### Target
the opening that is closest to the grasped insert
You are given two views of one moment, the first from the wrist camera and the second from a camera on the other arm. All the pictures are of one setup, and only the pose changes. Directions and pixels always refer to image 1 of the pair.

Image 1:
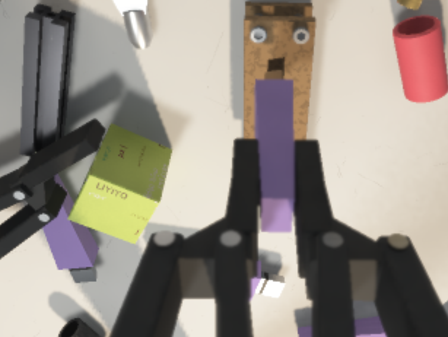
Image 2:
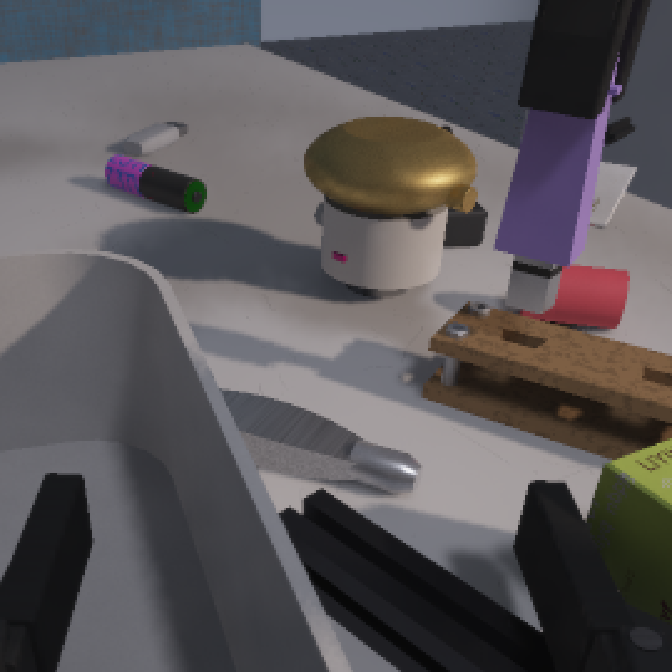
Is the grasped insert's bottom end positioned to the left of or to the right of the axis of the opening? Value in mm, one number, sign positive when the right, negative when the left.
-1
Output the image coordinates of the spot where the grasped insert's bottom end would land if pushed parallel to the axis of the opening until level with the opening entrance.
(272, 71)

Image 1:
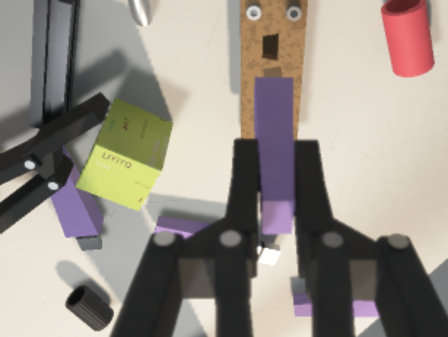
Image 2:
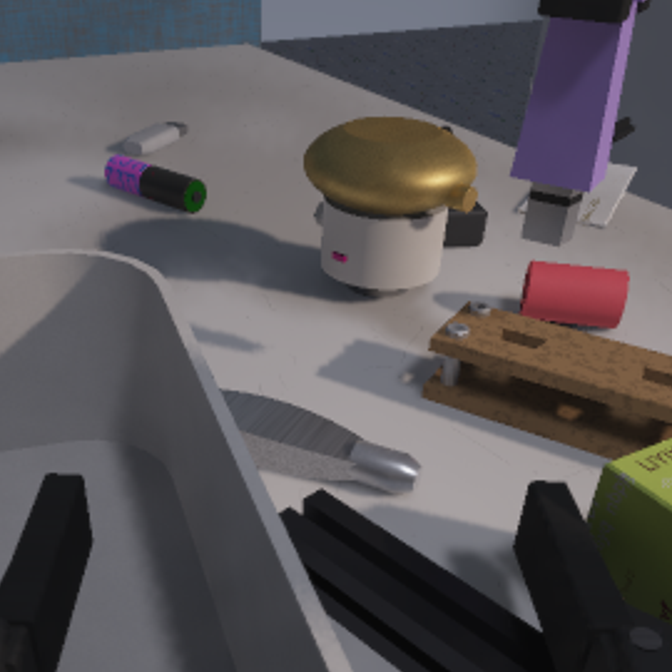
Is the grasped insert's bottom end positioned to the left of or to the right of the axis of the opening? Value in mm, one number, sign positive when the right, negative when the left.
0
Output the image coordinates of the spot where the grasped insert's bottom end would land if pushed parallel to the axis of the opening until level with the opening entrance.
(270, 47)

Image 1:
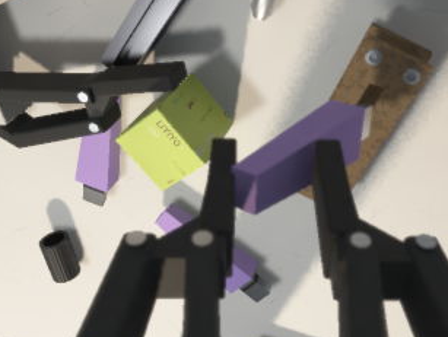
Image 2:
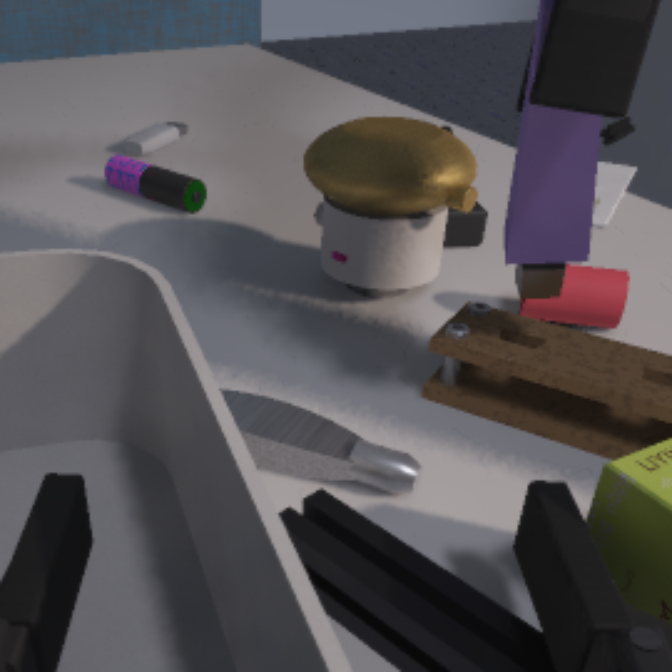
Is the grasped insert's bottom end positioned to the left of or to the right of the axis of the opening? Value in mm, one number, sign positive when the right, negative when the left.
-1
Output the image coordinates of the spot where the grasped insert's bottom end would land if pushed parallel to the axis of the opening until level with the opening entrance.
(367, 101)

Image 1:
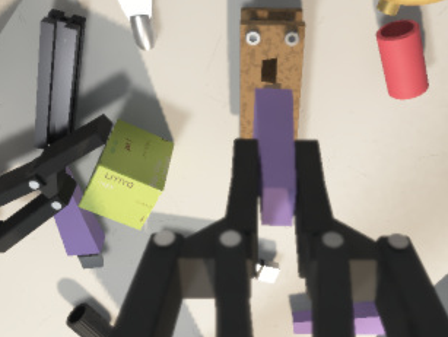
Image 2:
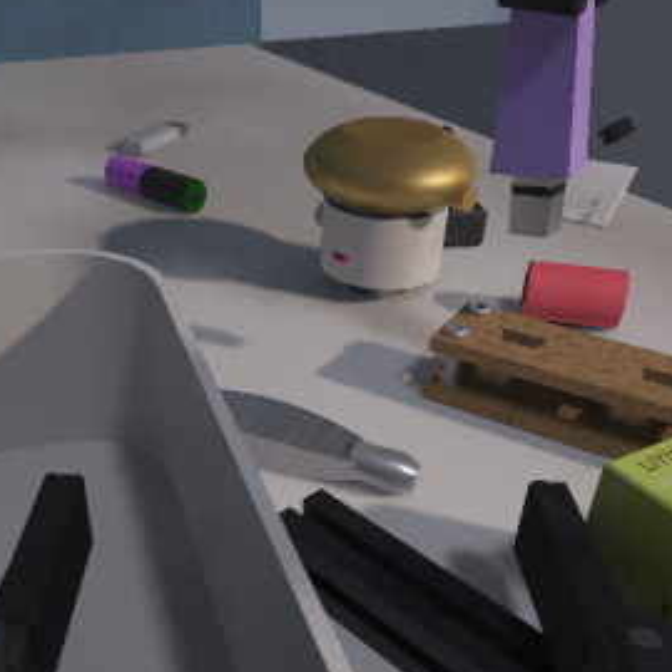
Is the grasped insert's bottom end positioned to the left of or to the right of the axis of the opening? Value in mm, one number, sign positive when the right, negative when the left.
0
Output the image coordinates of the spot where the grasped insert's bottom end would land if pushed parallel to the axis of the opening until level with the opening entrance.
(269, 64)
